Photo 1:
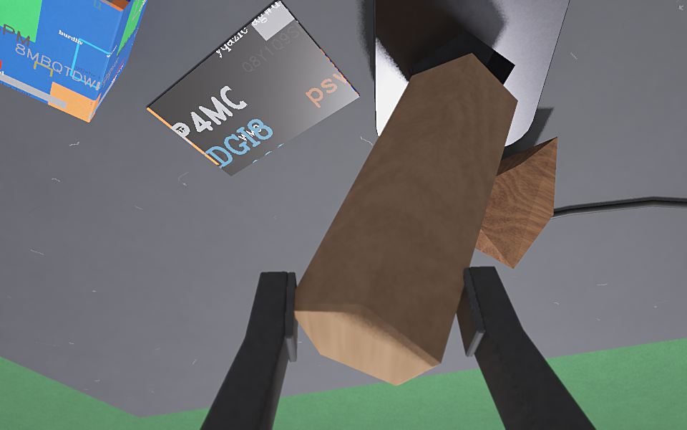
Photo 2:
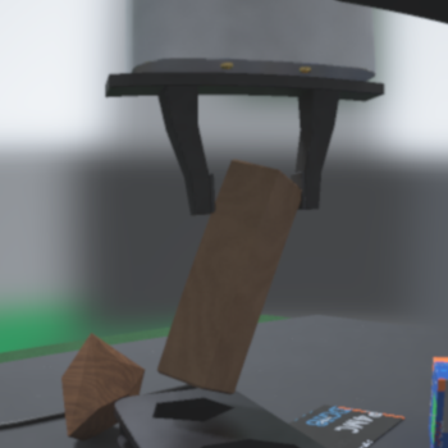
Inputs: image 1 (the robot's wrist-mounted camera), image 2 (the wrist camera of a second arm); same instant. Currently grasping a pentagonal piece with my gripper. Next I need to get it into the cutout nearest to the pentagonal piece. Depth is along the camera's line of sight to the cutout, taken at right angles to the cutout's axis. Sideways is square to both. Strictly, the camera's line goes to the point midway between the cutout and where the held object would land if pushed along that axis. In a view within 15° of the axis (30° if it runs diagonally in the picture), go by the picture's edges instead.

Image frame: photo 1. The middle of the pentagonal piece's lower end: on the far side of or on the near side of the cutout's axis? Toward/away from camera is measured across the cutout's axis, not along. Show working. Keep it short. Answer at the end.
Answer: Photo 1: tip at [461, 100], cutout at [458, 82]
Photo 2: tip at [192, 382], cutout at [190, 409]
Let g be the gap along the axis, d the offset away from photo 1's camera, and s the offset to the right in photo 1
s ≈ -0.8 mm
In photo 1 it looks 5.9 mm out along the axis: 0.56 g + 0.83 d = 5.9
In photo 2 it looks 11.6 mm out along the axis: 0.96 g + 0.23 d - 0.16 s = 11.6
Solving: g = 12.2 mm, d = -1.1 mm
Final answer: Near side
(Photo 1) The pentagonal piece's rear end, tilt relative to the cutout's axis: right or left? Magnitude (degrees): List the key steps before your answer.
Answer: Tip at [461, 100]
50 mm back along its center line: [418, 202]
If it were straight, that would be at [487, 206]
The difference has a component of 65.7 px left
At about 3.67 px/mm, that's 65.7 / 3.67 = 17.9 mm
Its rear end leans asin(17.9 / 50) = 21° that way, so its tip points right
Final answer: 21° left
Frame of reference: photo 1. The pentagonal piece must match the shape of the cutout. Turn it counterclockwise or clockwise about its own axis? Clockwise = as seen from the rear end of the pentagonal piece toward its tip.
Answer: Counterclockwise
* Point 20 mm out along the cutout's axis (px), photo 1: [467, 115]
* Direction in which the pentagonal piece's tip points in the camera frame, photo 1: [0.39, -0.73, 0.56]
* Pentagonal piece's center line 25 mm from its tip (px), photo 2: [210, 327]
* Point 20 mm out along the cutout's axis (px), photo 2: [188, 364]
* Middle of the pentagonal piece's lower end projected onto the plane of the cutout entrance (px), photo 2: [193, 409]
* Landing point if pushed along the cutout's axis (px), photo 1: [456, 80]
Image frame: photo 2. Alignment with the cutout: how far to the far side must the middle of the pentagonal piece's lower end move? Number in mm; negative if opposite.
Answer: 0.6
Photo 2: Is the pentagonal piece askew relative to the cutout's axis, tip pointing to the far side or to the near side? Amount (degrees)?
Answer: 8° to the near side
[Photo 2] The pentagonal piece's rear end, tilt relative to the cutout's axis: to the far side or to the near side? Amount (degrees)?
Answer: 8° to the far side
